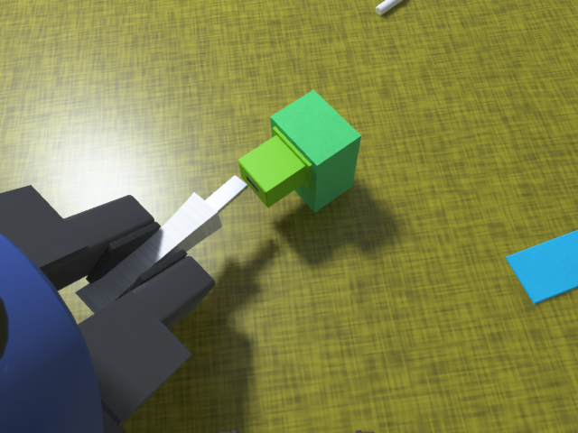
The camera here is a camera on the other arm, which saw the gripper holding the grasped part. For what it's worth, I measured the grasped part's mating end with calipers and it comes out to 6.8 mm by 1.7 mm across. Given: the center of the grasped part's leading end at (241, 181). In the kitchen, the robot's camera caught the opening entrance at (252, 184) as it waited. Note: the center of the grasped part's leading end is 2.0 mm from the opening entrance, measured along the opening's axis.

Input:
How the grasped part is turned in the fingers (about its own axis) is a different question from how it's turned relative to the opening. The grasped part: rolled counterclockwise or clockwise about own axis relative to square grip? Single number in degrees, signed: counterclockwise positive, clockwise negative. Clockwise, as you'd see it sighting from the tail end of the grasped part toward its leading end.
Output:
18.3

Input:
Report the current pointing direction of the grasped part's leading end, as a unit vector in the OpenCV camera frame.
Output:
[0.68, -0.64, 0.36]

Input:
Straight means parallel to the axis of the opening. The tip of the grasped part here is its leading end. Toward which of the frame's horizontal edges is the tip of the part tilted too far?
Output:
Toward the top edge

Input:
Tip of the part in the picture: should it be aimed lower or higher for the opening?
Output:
lower

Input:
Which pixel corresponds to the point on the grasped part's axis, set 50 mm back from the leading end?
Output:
(129, 278)

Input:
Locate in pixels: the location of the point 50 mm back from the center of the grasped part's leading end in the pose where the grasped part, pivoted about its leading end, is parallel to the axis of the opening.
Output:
(117, 262)

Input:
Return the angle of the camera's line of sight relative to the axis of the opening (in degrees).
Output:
76.3°

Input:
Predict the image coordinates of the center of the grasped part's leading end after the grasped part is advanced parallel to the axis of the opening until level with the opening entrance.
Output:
(246, 178)

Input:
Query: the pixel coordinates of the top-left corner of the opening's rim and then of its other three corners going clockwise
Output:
(245, 175), (258, 190), (259, 193), (246, 179)

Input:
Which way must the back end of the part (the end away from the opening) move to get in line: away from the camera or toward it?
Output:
Away from the camera

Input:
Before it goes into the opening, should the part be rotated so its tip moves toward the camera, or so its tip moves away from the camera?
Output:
It should be rotated so its tip moves toward the camera.

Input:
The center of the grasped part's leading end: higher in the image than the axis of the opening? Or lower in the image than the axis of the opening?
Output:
Higher

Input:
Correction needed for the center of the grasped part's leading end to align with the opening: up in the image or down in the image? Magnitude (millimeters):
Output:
Down, 3 mm

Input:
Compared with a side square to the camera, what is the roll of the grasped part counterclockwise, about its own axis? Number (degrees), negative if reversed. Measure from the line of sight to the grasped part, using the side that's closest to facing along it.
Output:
30.1

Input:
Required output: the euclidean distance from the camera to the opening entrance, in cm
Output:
17.9 cm

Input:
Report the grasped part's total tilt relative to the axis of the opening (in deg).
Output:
9.9°

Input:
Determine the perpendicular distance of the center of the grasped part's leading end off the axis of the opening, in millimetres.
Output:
4 mm
